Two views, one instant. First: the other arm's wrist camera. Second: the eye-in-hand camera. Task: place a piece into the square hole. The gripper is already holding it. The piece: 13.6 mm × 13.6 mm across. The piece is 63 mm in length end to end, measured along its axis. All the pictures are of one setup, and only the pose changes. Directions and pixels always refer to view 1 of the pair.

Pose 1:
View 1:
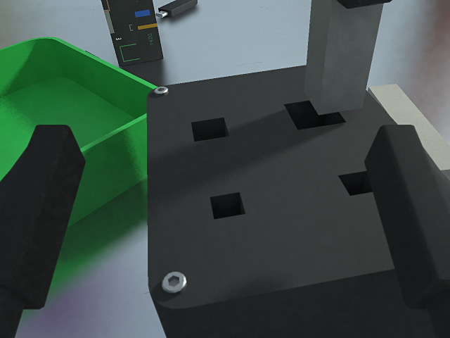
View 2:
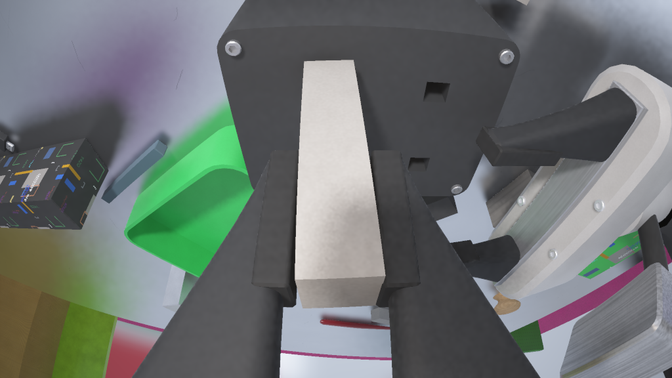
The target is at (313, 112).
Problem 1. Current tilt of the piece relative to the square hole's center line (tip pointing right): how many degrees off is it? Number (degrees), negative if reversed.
-1
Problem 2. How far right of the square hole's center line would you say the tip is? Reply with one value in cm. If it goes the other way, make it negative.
0.5
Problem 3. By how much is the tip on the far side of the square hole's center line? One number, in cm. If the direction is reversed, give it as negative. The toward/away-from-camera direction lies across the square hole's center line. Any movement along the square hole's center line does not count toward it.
0.2
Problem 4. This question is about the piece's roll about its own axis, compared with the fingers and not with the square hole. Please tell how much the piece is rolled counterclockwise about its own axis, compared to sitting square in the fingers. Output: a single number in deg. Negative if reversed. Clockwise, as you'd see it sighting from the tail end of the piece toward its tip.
0
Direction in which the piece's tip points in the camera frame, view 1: [0.07, 0.73, 0.68]

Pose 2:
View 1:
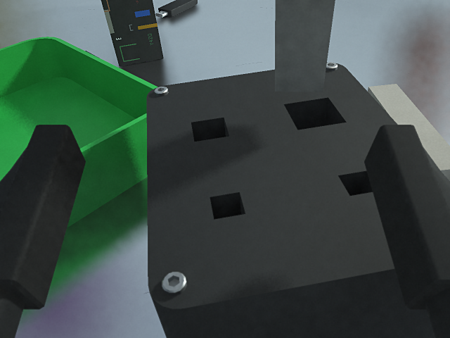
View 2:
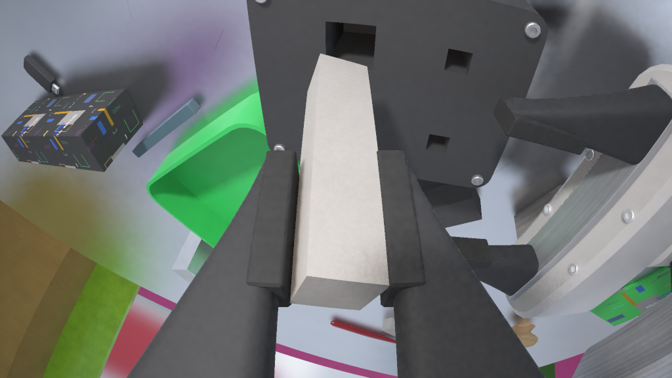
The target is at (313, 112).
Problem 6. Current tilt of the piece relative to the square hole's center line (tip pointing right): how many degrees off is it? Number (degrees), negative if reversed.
-1
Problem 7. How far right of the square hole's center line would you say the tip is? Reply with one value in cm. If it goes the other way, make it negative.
-0.5
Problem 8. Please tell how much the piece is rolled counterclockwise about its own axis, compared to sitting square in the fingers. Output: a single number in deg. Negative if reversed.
-18
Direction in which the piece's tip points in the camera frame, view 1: [0.10, 0.60, 0.80]

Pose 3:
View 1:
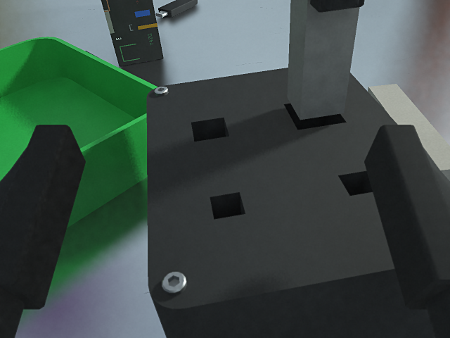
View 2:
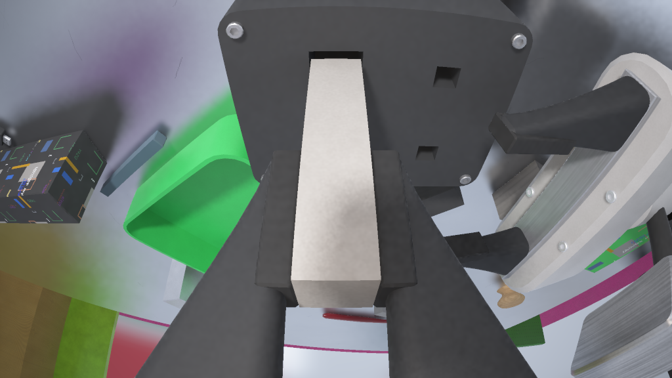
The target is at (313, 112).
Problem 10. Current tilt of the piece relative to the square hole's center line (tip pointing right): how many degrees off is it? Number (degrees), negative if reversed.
0
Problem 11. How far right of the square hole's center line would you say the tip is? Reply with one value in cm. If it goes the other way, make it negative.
0.0
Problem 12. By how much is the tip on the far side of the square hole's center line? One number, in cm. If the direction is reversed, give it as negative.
0.0
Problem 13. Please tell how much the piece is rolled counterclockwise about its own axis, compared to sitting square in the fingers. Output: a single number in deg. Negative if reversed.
0
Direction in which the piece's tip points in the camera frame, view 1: [0.08, 0.76, 0.65]

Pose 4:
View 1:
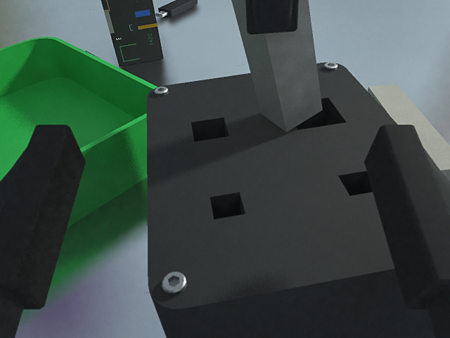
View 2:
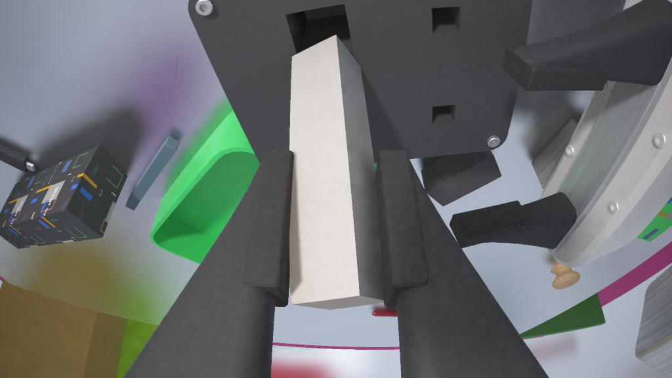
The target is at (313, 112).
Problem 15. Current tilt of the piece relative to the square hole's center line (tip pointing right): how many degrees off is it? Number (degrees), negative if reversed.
11
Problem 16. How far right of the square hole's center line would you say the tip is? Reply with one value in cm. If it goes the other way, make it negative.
-0.7
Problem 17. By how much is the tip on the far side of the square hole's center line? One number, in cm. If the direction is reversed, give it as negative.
-0.3
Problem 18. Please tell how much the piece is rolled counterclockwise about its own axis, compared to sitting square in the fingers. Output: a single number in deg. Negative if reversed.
30
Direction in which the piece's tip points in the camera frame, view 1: [0.27, 0.69, 0.67]

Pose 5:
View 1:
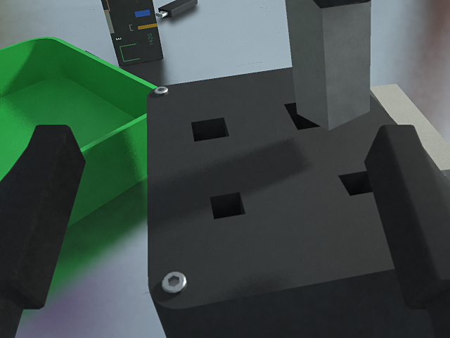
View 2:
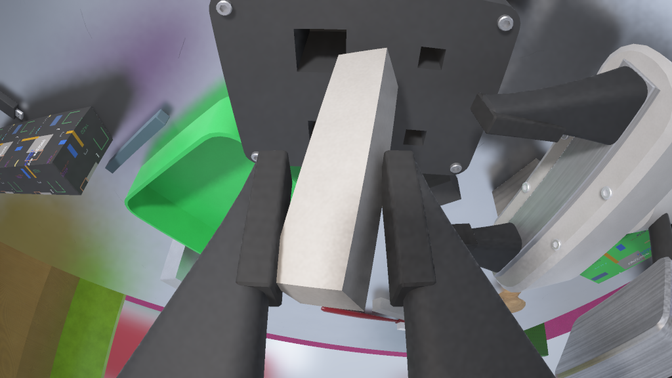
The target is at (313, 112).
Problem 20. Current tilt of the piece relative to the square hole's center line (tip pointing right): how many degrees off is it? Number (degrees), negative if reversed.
8
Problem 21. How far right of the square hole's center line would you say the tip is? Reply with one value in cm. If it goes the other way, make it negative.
0.5
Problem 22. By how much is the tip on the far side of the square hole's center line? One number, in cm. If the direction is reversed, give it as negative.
-1.4
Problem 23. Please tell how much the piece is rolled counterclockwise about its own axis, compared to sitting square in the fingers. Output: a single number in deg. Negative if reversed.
20
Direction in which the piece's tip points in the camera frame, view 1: [0.20, 0.81, 0.55]
